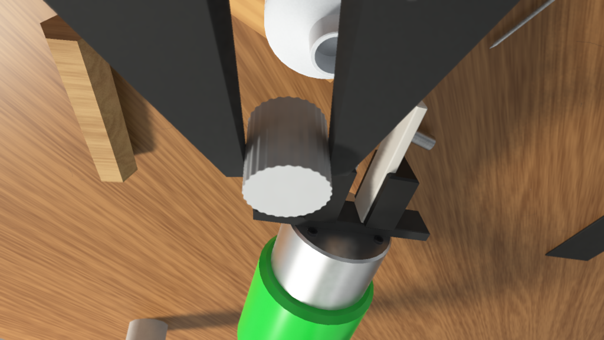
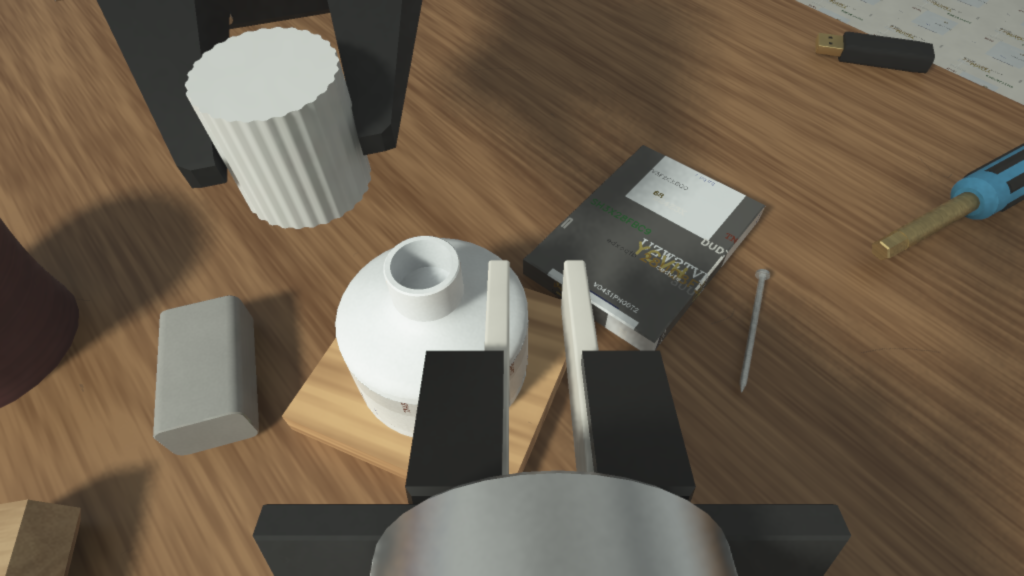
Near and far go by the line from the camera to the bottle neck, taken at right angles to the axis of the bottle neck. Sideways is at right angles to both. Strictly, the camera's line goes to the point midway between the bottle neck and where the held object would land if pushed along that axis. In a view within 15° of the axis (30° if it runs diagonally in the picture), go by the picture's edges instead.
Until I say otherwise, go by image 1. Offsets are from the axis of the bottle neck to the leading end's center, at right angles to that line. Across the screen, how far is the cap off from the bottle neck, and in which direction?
19 mm to the left

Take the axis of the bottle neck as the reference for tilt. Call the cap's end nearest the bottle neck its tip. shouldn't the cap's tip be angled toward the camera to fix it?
no

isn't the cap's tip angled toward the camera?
yes

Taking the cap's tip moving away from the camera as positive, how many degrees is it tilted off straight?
-1.9°
